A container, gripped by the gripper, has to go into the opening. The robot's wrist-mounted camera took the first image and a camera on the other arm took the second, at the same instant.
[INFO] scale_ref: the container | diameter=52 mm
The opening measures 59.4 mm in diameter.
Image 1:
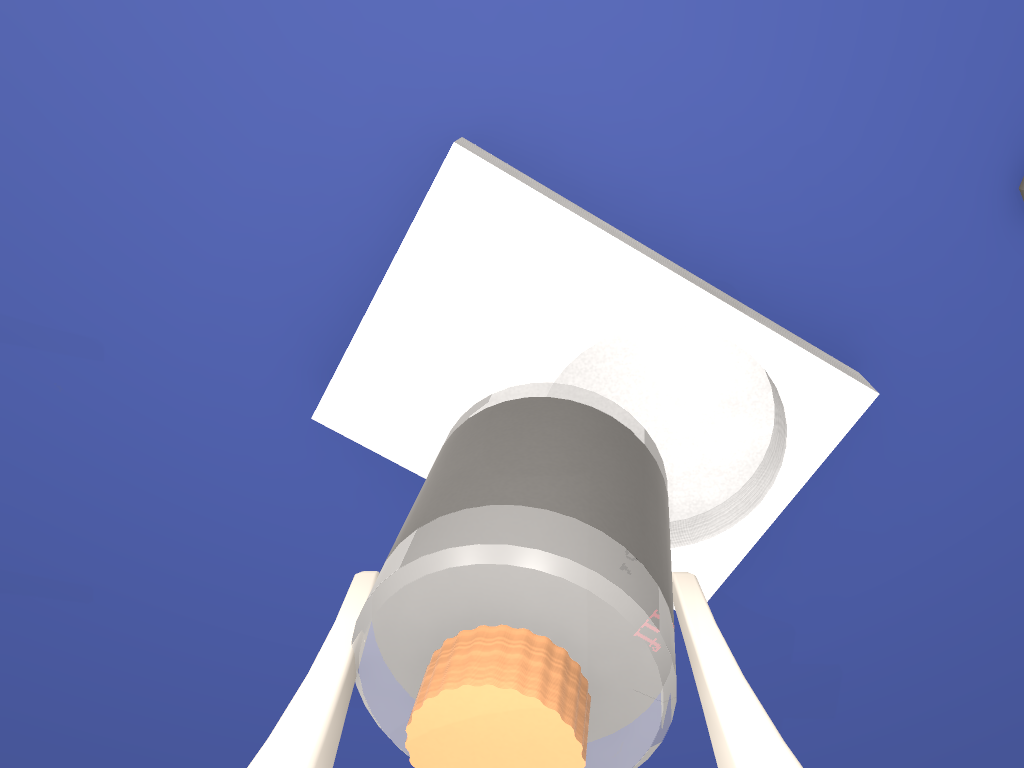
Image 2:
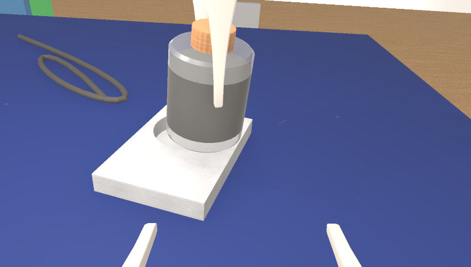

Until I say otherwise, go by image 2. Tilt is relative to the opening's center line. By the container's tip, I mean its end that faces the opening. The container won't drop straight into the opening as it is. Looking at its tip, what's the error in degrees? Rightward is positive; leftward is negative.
-3°

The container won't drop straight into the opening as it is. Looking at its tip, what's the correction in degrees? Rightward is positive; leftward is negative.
+3°

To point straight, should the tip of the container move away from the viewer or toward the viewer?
toward

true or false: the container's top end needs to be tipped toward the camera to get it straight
false

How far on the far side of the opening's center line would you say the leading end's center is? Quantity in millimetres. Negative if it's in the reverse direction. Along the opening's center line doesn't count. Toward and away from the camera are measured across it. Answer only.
-24.7
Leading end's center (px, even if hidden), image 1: (551, 483)
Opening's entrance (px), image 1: (659, 443)
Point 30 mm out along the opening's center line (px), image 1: (675, 507)
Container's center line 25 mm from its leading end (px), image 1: (537, 548)
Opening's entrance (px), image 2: (192, 129)
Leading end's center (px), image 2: (204, 131)
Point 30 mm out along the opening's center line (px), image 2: (193, 93)
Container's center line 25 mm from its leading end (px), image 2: (207, 100)
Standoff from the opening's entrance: 13.4 mm
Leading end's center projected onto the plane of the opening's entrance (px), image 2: (203, 147)
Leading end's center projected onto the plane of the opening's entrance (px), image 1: (552, 456)

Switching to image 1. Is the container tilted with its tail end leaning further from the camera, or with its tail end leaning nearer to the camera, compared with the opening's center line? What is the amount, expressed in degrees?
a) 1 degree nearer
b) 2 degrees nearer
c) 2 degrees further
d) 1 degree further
c

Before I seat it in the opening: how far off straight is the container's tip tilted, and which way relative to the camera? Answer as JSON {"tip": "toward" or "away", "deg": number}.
{"tip": "toward", "deg": 2}
